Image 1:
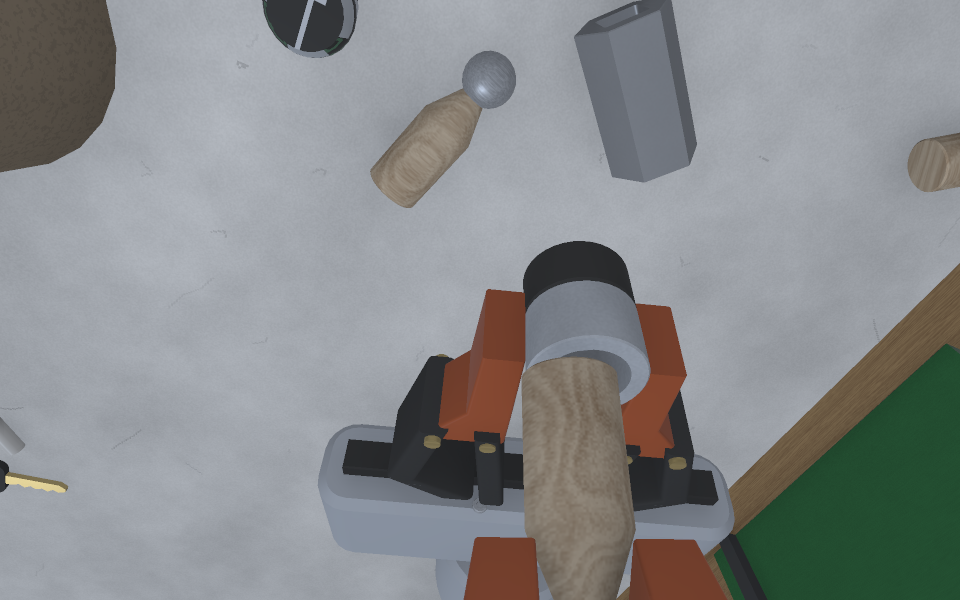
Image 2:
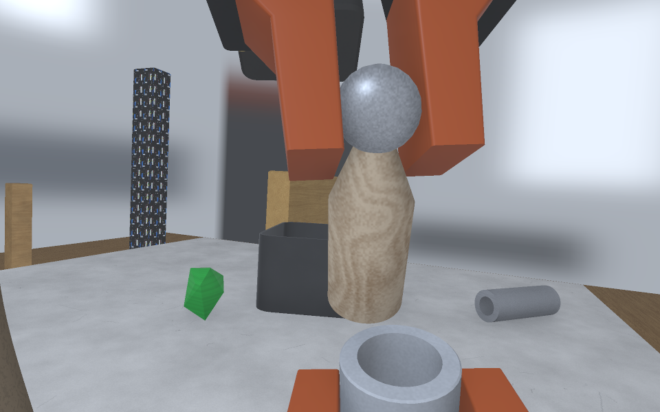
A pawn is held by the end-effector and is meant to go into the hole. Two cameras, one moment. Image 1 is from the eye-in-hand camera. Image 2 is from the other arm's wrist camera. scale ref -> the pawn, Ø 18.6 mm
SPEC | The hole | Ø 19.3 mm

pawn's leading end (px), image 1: (568, 376)
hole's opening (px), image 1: (587, 378)
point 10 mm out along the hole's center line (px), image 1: (592, 415)
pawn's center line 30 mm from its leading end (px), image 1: (580, 540)
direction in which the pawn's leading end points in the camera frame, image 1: [0.02, -0.85, 0.53]
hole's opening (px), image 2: (399, 357)
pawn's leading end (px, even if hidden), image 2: (364, 297)
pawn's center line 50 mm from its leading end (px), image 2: (378, 97)
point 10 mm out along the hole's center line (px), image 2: (400, 318)
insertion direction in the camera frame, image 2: [0.02, 0.97, 0.26]
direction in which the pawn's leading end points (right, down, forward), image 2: [-0.01, 0.87, 0.49]
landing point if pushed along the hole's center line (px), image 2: (364, 329)
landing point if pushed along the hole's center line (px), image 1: (565, 341)
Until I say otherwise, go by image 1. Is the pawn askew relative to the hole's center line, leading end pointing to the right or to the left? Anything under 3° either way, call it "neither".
neither
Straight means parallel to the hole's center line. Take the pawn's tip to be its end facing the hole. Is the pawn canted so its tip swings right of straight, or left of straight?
Right
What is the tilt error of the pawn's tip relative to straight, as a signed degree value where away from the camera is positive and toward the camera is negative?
-14.2°
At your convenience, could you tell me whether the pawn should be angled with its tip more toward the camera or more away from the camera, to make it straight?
Away
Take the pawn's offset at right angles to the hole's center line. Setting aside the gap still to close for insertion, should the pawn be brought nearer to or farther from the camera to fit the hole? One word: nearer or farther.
farther
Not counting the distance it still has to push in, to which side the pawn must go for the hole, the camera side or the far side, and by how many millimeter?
To the far side, 12.9 mm.
